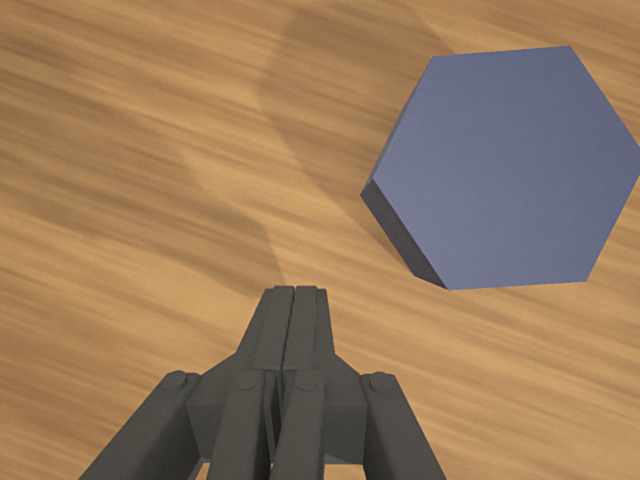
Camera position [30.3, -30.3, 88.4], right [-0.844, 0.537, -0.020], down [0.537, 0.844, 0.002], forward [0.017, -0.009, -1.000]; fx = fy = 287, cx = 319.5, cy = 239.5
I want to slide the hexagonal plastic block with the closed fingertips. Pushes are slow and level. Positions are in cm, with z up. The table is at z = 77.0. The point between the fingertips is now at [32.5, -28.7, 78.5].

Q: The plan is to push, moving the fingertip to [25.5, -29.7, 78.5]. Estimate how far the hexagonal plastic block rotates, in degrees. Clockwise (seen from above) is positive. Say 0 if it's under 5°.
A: 7

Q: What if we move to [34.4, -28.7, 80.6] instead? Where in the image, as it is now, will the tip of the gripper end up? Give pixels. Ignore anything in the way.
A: [229, 369]

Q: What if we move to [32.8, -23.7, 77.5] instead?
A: [363, 420]

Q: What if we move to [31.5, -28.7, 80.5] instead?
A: [321, 310]

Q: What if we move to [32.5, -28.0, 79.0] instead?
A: [306, 333]
